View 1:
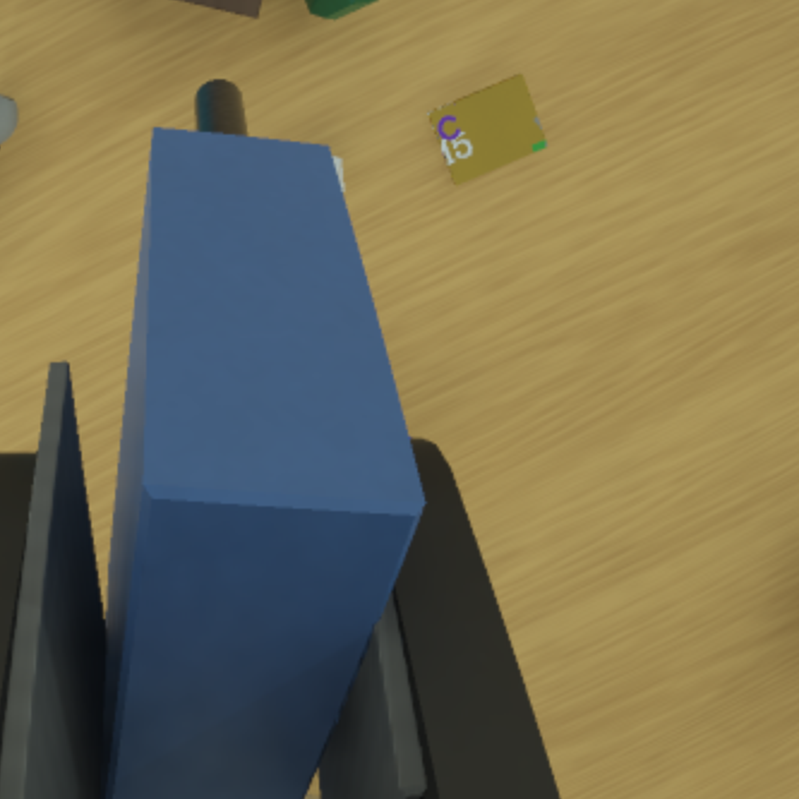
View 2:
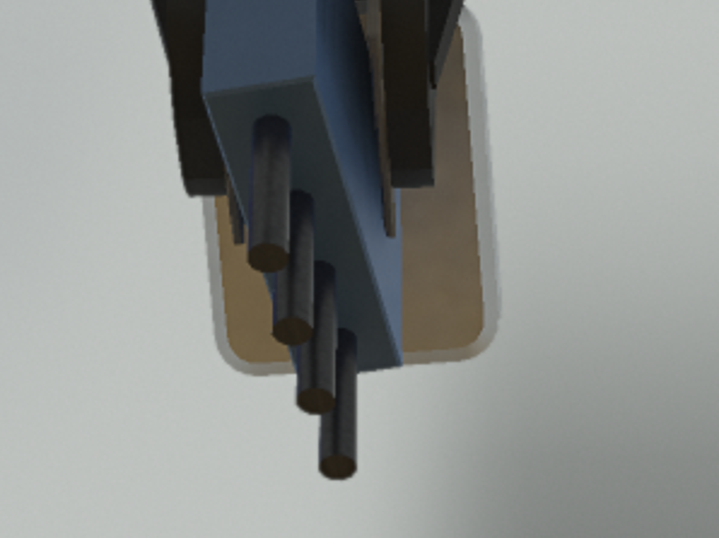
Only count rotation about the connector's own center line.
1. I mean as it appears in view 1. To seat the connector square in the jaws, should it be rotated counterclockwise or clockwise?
counterclockwise

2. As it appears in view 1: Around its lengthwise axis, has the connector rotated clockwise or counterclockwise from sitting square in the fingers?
clockwise

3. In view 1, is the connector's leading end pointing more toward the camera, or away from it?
away
